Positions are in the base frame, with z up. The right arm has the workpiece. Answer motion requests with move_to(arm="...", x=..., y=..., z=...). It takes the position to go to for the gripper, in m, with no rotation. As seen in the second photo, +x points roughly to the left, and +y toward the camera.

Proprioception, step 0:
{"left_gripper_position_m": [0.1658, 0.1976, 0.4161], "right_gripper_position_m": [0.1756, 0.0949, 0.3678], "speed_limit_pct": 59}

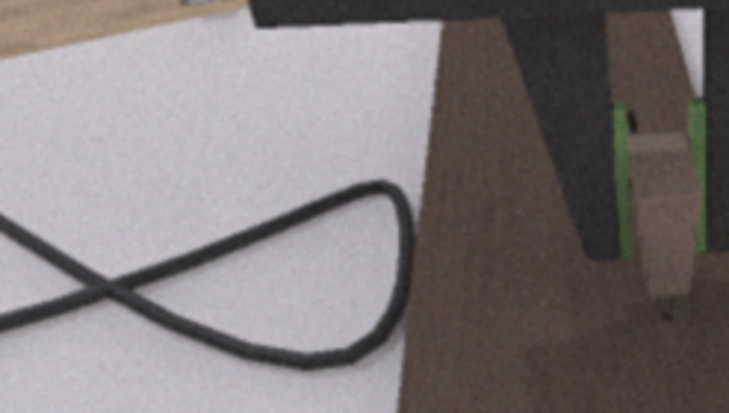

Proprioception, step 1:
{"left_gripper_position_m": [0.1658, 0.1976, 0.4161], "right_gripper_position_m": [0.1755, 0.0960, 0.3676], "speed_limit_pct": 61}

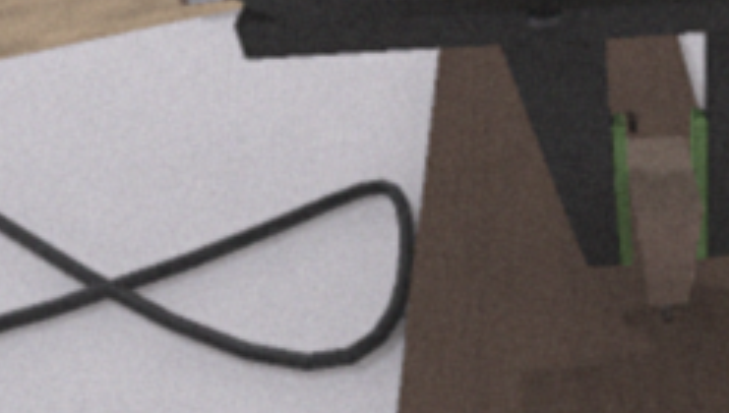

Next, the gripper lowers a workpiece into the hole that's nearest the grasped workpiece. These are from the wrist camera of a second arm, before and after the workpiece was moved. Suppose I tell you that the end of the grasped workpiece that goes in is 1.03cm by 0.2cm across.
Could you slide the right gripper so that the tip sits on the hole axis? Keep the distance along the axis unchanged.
move_to(arm="right", x=0.1754, y=0.0960, z=0.3676)

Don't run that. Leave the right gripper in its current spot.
move_to(arm="right", x=0.1755, y=0.0960, z=0.3676)
